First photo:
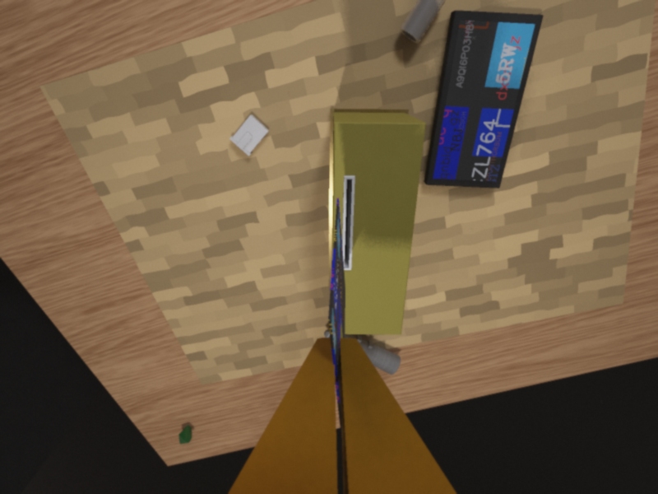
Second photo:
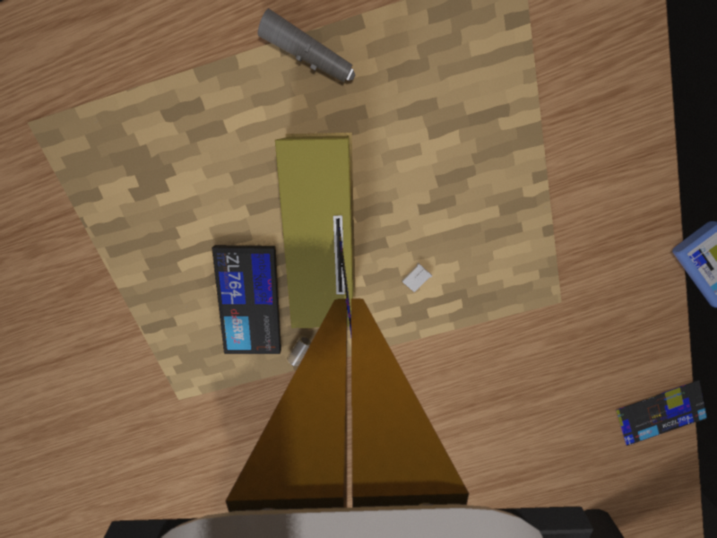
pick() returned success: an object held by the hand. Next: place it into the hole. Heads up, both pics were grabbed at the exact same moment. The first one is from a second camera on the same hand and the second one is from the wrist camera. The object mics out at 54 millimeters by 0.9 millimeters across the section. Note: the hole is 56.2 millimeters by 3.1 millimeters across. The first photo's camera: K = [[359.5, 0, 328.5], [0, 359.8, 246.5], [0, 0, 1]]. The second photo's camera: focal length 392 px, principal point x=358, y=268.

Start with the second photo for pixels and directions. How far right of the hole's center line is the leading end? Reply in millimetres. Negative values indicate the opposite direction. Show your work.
Leading end at x=344, y=268, hole at x=339, y=256
Gap along the axis ≈ 26.4 mm
Pushed straight in, it lands at x=345, y=255
Its miss has a component of 6.0 px right
Scale that way ≈ 1.4 px/mm
Offset = 6.0 / 1.4 = 4.3 mm
So: +4.3

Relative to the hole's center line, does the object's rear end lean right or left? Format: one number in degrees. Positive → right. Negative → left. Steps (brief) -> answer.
Leading end at x=344, y=268
50 mm back along its center line: x=347, y=292
If it were straight, that would be at x=343, y=301
The difference has a component of 2.9 px right
At about 1.88 px/mm, that's 2.9 / 1.88 = 1.5 mm
Its rear end leans asin(1.5 / 50) = 2° that way, so its leading end points left
So: +2

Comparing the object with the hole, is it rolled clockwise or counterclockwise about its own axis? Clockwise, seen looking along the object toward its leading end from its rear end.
Counterclockwise

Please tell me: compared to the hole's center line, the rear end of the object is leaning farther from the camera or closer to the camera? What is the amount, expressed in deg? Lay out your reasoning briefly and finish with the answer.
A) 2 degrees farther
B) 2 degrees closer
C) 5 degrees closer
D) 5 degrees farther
If it were straight, the object would be seen about 20° from end-on
It's seen about 15° from end-on
Its rear end leans 20 - 15 = 5° closer to the camera, so its leading end points farther from the camera
So: C

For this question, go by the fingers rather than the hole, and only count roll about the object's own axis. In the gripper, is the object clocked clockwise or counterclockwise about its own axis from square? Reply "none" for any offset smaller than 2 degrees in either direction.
Counterclockwise
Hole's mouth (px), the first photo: x=347, y=226
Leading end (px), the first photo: x=341, y=245
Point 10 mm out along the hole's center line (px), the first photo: x=348, y=232
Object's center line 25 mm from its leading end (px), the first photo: x=340, y=273
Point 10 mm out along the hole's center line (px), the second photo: x=338, y=261
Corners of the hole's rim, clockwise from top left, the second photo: x=335, y=218, x=340, y=218, x=342, y=292, x=338, y=292
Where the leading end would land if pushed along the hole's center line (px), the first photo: x=340, y=226

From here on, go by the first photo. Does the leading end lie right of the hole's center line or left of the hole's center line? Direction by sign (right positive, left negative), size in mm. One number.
-4.4

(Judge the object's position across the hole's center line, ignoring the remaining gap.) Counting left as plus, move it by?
-4.4 mm
